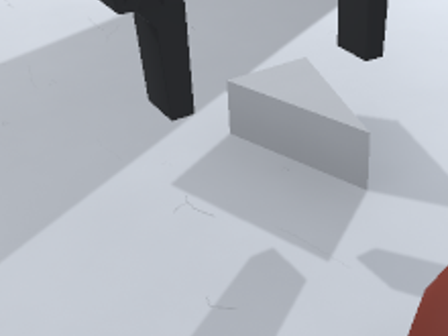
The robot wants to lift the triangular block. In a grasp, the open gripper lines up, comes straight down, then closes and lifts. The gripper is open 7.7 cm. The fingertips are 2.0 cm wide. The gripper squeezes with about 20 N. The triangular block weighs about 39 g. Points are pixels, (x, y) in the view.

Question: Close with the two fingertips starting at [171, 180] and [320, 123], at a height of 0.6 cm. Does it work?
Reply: No.
